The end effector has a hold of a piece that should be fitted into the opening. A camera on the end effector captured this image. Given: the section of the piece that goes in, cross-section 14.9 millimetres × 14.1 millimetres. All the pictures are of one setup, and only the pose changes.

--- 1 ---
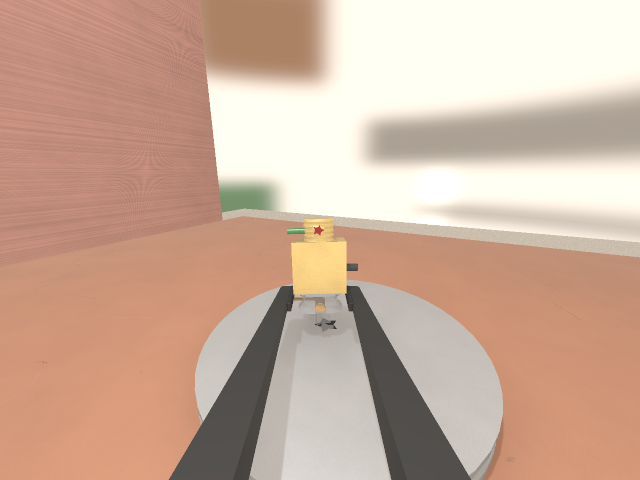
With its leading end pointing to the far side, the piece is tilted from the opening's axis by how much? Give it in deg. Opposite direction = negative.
-6
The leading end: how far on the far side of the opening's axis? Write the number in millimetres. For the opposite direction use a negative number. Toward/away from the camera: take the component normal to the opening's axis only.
-3.2
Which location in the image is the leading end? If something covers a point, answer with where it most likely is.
(320, 319)
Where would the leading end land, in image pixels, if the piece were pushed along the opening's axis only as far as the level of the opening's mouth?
(320, 327)

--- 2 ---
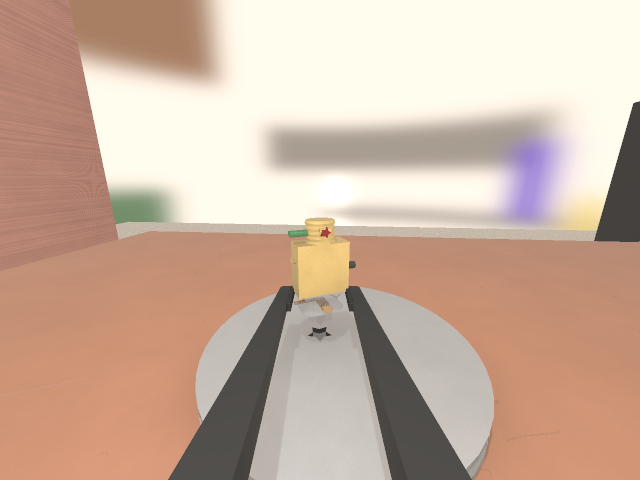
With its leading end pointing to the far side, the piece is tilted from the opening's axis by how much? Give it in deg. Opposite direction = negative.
0
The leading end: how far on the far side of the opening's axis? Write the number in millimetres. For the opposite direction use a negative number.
0.0
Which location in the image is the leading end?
(320, 318)
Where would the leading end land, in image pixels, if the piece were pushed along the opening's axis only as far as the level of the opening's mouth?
(320, 333)

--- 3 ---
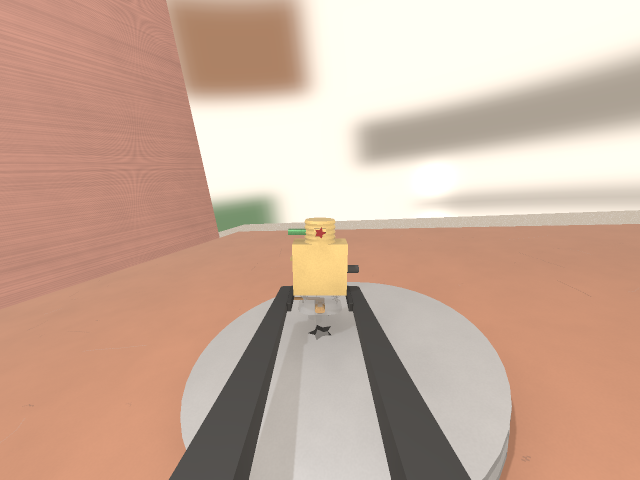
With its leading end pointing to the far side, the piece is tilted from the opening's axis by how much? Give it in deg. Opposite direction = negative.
1
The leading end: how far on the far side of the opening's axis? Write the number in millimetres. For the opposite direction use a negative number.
6.2
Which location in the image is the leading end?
(320, 318)
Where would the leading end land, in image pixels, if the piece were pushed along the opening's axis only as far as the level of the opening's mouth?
(320, 325)

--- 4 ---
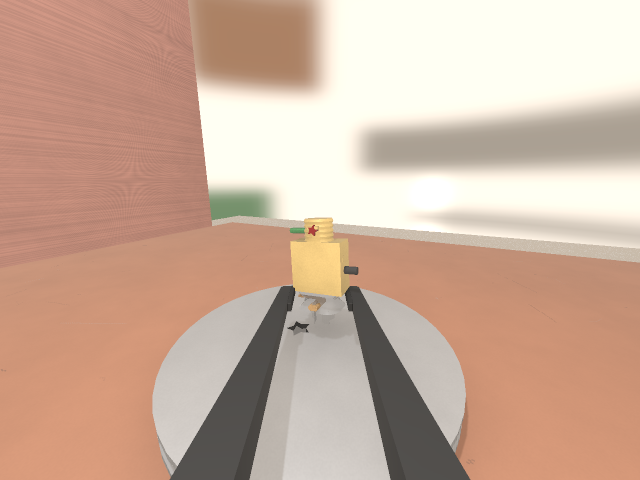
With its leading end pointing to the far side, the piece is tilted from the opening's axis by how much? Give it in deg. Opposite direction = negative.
-5
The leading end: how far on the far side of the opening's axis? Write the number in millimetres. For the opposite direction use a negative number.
-1.7
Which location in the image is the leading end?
(322, 319)
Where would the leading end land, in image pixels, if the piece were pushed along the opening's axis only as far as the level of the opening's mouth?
(322, 328)

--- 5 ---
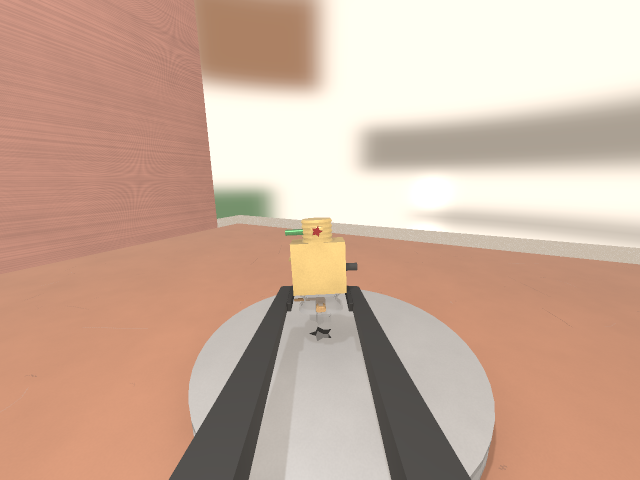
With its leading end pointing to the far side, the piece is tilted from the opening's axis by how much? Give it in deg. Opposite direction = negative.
-3
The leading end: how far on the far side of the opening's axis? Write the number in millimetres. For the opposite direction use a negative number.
-1.6
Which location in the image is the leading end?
(321, 319)
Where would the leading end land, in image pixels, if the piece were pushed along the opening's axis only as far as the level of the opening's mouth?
(321, 335)

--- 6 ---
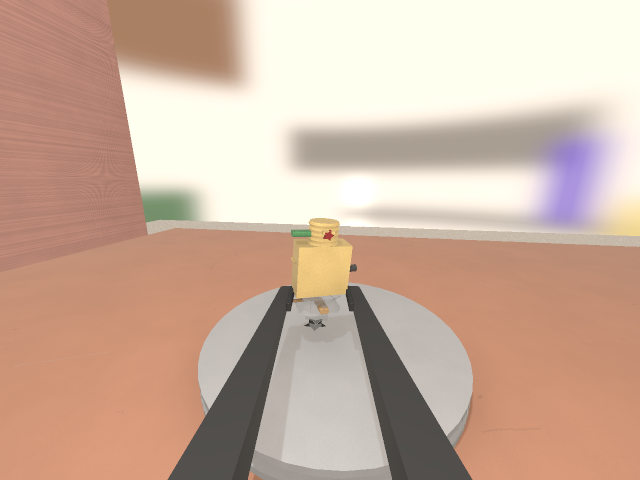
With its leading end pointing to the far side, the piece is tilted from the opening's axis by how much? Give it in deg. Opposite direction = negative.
3
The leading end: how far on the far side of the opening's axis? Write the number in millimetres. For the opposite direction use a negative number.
-9.9
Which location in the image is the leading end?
(316, 317)
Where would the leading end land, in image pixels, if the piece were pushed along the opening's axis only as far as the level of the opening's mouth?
(316, 332)

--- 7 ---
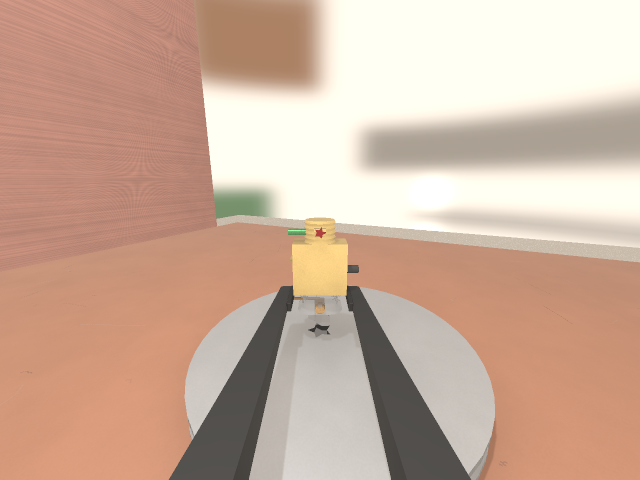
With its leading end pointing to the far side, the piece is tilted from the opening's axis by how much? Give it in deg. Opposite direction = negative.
0
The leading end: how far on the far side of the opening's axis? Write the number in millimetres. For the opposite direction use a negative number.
0.0
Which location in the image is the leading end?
(320, 318)
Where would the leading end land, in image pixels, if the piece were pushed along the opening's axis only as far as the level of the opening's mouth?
(320, 330)

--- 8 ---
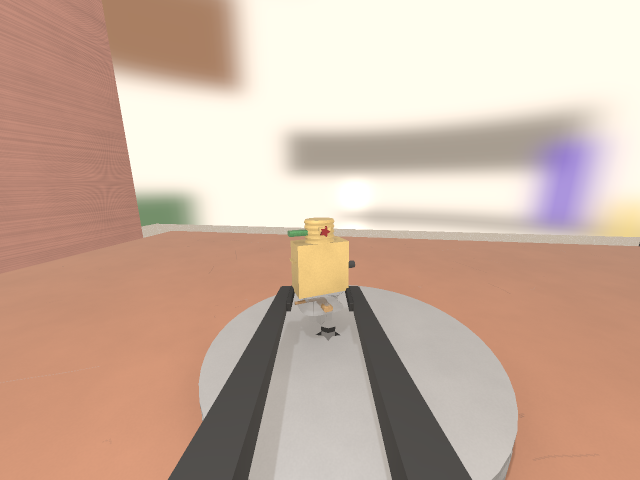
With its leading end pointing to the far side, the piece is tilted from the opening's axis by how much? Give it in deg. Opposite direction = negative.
-1
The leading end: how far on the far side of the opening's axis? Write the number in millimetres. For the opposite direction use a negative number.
4.1
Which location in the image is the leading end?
(320, 319)
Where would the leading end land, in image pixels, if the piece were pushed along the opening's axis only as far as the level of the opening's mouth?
(320, 328)
